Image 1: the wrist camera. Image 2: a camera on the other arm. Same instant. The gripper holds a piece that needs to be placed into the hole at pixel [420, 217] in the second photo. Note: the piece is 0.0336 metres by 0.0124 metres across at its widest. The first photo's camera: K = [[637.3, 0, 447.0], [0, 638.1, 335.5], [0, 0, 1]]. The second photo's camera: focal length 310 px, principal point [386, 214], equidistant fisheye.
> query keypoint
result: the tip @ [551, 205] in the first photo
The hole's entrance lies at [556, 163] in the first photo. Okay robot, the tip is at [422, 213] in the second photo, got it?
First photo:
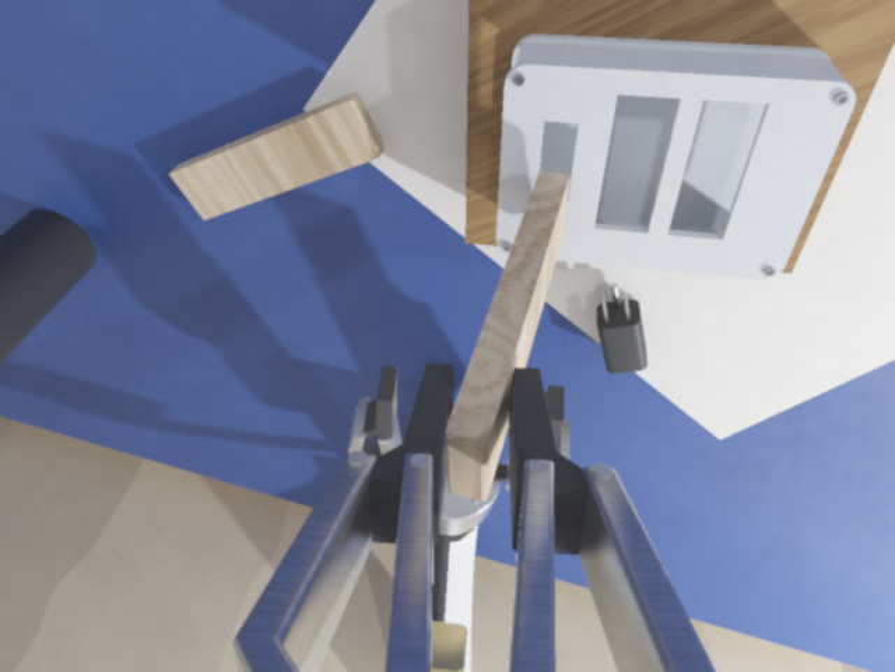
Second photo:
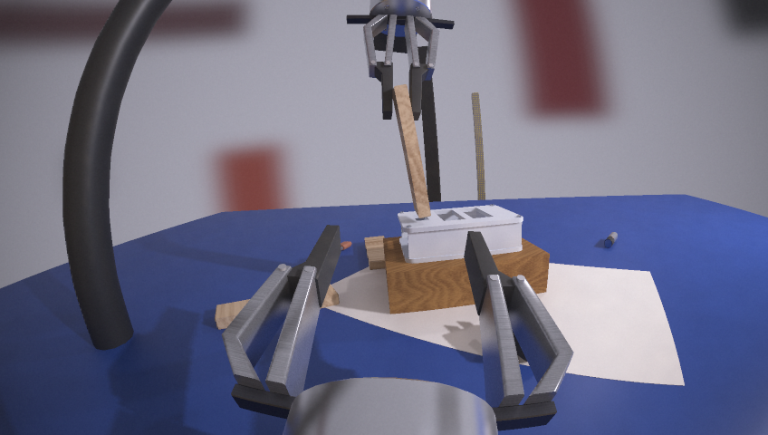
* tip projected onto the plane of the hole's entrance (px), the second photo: [422, 219]

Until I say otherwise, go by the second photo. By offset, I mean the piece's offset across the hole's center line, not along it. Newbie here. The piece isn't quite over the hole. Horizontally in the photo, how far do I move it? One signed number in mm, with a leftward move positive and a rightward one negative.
+2.2 mm

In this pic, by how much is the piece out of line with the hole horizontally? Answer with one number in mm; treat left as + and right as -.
-2.2 mm

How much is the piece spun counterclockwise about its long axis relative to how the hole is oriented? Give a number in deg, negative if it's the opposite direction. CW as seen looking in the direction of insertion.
0
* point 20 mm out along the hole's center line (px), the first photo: [554, 187]
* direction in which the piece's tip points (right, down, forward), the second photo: [0.20, 0.94, 0.29]

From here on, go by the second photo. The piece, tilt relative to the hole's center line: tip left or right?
right

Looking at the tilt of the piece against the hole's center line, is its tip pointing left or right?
right

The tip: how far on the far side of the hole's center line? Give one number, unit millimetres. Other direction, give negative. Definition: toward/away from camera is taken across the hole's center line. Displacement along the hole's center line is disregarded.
-15.4

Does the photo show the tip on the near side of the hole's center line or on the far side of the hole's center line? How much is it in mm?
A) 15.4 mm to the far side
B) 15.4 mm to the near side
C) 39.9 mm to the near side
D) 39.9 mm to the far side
B
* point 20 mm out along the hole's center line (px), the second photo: [419, 199]
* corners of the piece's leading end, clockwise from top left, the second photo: [415, 210], [424, 208], [429, 216], [420, 218]
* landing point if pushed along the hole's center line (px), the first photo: [552, 196]

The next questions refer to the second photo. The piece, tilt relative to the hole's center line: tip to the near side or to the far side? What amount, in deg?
7 degrees to the far side

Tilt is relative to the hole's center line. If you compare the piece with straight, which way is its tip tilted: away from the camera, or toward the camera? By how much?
Away from the camera, 7 degrees
